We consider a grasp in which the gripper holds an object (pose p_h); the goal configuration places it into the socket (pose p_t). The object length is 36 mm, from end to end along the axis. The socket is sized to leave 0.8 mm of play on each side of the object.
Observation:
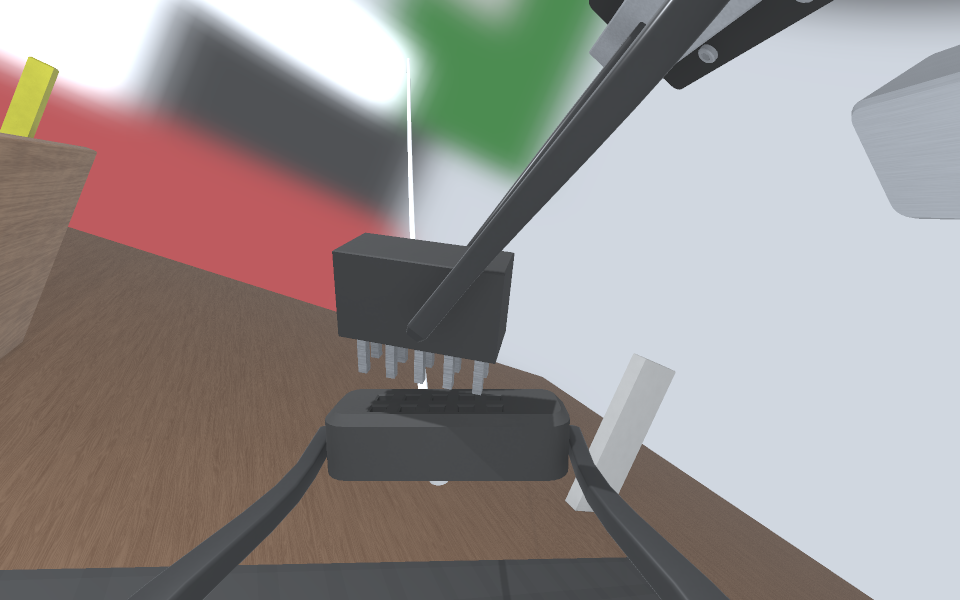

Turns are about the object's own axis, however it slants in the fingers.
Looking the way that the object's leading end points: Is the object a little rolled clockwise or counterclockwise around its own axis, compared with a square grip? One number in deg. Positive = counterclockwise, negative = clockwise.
-10
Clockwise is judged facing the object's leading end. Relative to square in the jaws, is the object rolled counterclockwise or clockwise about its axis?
counterclockwise
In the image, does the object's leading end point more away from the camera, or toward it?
away
